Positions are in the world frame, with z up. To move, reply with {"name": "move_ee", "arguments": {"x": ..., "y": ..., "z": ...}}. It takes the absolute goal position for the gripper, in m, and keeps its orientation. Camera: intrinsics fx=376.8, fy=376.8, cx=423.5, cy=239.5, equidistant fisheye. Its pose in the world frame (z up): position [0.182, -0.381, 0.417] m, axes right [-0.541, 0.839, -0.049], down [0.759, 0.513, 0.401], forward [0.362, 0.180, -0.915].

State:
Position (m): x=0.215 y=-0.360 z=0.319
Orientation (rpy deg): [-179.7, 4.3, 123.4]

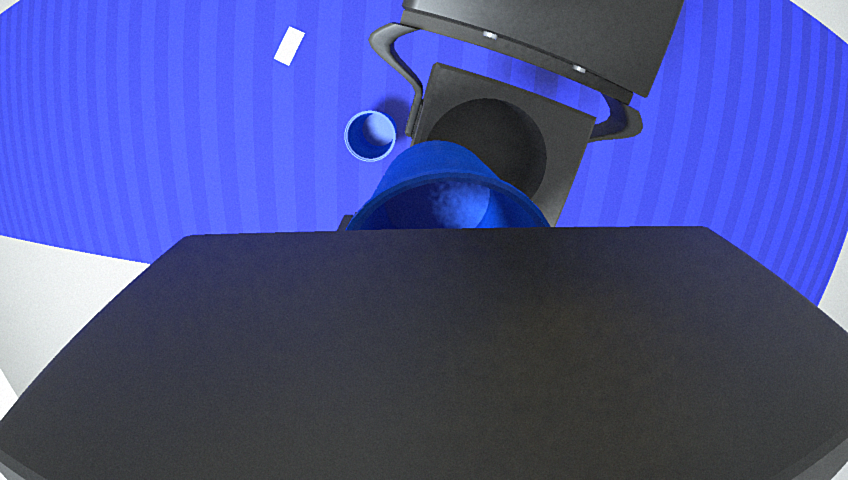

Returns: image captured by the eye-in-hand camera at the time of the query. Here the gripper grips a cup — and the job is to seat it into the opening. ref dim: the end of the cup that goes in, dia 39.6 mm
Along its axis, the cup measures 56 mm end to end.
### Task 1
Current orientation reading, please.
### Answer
[-179.7, 4.3, 123.4]
